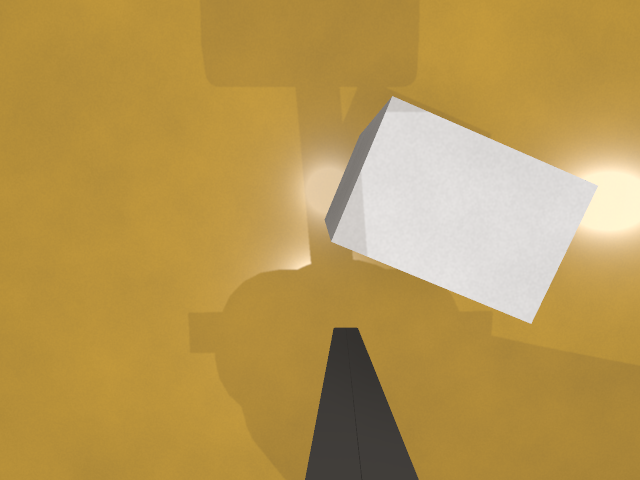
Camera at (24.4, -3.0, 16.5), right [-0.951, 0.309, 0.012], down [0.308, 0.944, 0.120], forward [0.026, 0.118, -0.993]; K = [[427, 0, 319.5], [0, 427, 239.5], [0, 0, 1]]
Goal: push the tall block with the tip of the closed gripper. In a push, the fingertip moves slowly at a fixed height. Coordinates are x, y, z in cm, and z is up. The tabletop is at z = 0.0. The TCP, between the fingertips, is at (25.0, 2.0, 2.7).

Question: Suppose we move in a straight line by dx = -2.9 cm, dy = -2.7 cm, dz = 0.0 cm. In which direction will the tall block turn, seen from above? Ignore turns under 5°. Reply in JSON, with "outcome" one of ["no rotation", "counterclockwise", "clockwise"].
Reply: {"outcome": "no rotation"}

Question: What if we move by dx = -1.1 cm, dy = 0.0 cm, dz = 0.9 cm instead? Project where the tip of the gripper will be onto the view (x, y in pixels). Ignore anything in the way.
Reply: (382, 334)
